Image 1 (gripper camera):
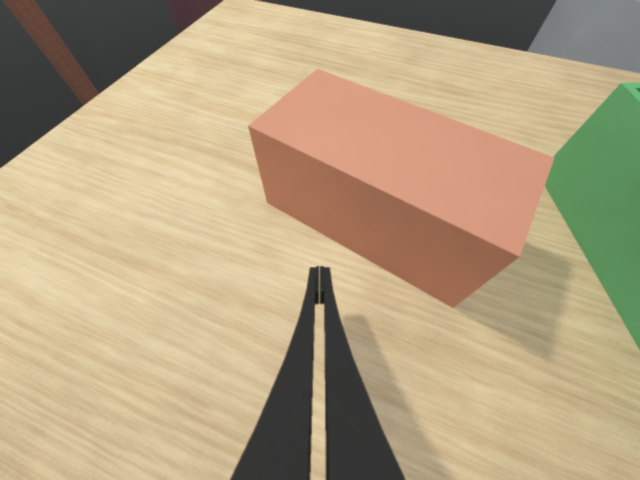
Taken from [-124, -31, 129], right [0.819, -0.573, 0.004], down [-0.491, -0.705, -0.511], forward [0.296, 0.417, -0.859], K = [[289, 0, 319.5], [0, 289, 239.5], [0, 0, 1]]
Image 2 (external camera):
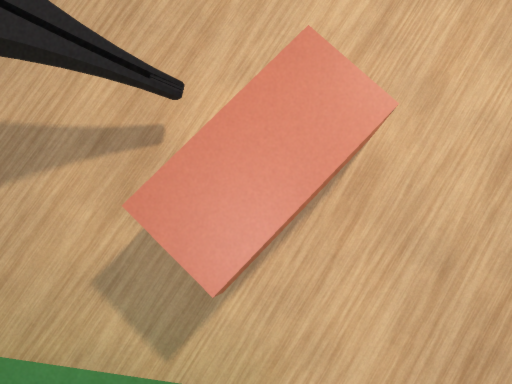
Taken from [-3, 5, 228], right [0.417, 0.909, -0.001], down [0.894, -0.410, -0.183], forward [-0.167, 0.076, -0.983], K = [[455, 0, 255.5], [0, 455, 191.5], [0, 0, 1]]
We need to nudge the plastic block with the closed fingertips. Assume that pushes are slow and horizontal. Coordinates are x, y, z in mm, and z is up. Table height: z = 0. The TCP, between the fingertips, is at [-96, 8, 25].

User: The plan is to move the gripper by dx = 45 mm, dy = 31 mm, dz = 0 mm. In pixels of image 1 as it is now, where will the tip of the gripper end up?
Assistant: [360, 175]

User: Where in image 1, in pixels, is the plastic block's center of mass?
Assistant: [383, 184]

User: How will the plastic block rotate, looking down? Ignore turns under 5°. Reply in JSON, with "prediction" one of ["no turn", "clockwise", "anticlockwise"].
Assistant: {"prediction": "clockwise"}

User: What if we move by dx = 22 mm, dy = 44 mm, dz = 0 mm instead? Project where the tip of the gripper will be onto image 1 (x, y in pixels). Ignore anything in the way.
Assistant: [304, 179]

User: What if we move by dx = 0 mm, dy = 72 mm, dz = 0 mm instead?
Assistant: [236, 163]

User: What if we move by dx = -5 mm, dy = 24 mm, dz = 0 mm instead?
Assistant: [277, 234]

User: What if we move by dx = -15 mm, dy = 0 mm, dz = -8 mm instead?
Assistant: [289, 299]

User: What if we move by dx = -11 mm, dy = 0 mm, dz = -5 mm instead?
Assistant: [296, 292]

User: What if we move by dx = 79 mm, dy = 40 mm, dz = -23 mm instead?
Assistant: [389, 169]

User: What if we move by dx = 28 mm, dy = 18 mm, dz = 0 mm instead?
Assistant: [348, 209]

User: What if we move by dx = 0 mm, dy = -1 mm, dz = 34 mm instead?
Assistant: [322, 226]
